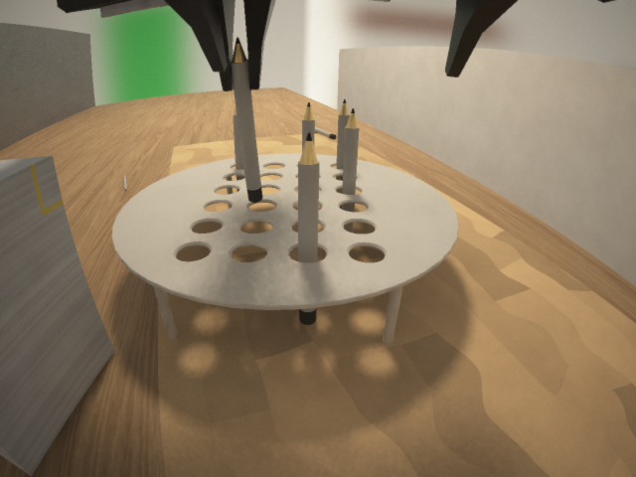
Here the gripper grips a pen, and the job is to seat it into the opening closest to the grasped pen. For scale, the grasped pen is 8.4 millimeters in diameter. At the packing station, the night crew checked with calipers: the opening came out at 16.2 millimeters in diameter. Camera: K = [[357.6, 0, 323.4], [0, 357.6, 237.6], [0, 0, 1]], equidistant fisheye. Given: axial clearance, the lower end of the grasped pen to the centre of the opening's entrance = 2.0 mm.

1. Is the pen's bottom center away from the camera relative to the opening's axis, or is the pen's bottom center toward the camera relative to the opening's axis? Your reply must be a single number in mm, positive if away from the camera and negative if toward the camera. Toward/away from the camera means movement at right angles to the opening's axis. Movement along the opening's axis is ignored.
4.0

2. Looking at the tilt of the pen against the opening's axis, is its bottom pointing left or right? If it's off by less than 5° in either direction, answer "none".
none

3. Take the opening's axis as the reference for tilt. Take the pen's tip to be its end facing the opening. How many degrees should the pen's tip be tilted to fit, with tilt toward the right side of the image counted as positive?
-3.9°

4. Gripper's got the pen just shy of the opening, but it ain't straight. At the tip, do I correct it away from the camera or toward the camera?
Toward

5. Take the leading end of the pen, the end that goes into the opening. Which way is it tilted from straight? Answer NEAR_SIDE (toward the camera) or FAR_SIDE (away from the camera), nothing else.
FAR_SIDE
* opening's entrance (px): (262, 205)
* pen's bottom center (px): (255, 199)
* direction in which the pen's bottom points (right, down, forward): [0.00, 0.75, 0.66]
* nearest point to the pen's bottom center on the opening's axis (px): (261, 201)
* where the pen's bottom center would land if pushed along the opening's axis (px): (256, 202)
